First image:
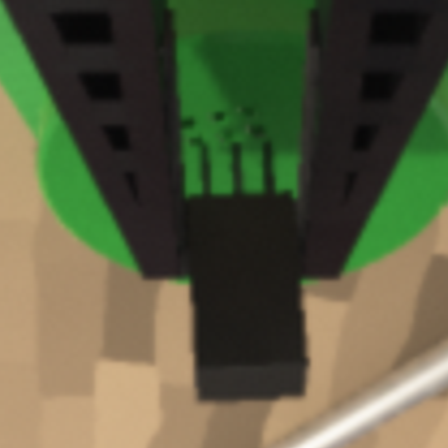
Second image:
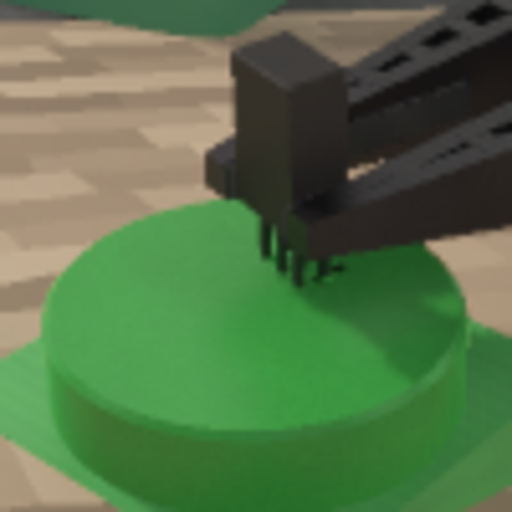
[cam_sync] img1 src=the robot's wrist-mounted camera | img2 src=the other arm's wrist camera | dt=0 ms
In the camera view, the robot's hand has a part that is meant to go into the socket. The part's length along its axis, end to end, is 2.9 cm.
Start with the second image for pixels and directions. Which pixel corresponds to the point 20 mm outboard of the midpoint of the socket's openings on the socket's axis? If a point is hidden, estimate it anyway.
(304, 121)

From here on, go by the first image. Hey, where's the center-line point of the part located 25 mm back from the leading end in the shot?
(248, 349)

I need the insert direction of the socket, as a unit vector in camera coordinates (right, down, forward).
[-0.02, -0.91, 0.40]

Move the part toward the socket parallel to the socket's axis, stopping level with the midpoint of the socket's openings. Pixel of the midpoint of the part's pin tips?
(235, 143)

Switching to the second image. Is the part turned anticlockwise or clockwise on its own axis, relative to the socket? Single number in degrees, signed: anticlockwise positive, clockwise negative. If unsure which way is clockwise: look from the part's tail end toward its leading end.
-14

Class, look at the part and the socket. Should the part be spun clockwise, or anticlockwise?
anticlockwise

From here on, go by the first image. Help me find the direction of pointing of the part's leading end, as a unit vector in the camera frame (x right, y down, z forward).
[-0.06, -0.92, 0.38]

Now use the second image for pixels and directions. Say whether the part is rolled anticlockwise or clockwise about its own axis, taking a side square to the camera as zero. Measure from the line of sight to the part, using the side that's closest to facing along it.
Anticlockwise

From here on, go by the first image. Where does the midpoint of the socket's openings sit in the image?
(222, 127)

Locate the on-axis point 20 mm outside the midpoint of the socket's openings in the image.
(224, 277)

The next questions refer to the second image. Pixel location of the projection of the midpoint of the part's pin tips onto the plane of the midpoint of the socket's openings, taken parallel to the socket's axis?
(294, 276)

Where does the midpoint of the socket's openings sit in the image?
(308, 263)

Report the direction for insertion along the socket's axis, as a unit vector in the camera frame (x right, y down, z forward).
[0.09, 0.88, 0.47]

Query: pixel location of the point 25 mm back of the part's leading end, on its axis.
(288, 89)

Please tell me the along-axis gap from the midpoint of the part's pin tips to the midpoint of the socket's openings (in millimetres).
1.5 mm

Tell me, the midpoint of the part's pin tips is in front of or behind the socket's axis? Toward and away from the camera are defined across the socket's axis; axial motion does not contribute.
In front

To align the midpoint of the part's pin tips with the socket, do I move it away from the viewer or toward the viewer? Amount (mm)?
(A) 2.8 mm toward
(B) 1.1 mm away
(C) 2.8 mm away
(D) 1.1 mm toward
C

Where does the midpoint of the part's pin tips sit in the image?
(294, 265)

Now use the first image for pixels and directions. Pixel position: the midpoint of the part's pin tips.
(235, 154)
